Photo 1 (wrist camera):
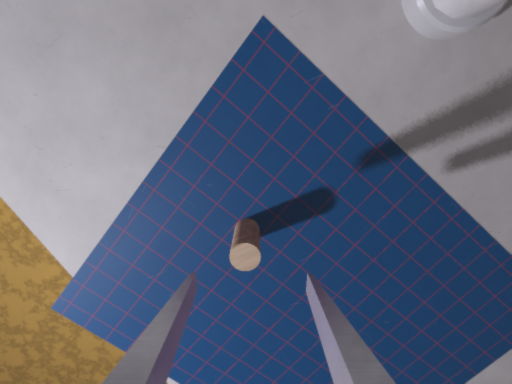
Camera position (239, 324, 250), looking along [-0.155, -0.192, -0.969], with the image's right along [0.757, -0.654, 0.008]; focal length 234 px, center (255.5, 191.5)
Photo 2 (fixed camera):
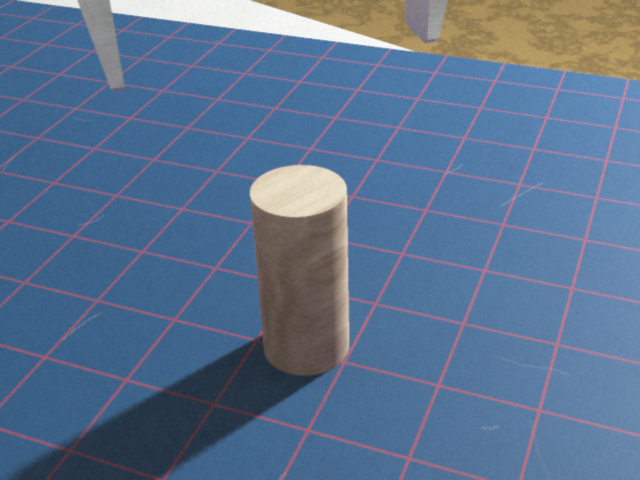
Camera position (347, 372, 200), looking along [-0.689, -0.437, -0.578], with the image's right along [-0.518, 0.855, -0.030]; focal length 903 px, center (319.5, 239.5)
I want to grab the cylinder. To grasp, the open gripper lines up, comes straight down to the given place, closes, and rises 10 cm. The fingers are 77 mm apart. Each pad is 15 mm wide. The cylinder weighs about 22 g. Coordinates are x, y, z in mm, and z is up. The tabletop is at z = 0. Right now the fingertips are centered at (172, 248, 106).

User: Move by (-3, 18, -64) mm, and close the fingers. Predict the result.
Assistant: A finger catches its edge, and pushes it aside.

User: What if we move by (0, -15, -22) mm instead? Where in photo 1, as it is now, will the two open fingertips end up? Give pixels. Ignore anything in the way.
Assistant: (216, 276) and (312, 277)

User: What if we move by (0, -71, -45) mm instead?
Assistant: (260, 301) and (342, 301)
